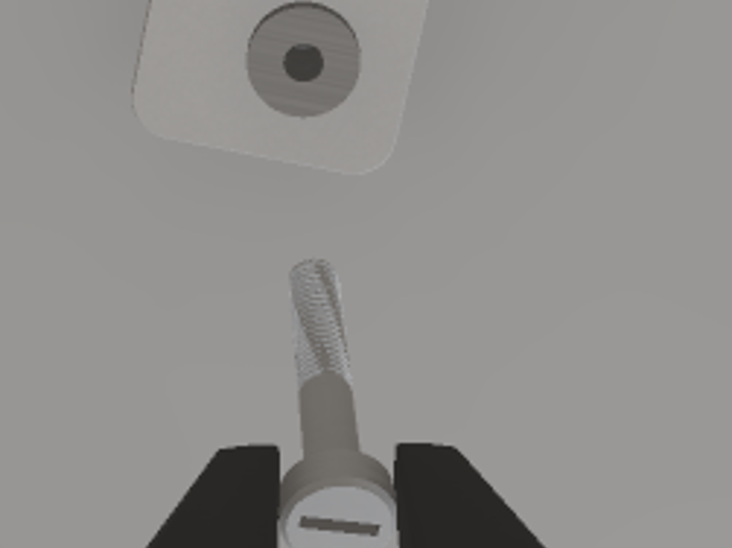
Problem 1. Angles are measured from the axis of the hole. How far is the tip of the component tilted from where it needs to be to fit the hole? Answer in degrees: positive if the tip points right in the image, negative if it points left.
-3.1°

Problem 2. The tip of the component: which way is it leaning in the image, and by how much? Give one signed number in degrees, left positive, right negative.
3.1°

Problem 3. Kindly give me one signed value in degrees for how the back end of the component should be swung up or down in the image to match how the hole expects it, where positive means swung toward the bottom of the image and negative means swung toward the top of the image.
-14.8°

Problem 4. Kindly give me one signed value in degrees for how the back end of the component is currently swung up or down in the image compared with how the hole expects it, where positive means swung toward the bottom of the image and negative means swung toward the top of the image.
+14.8°

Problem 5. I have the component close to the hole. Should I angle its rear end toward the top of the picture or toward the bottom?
Top
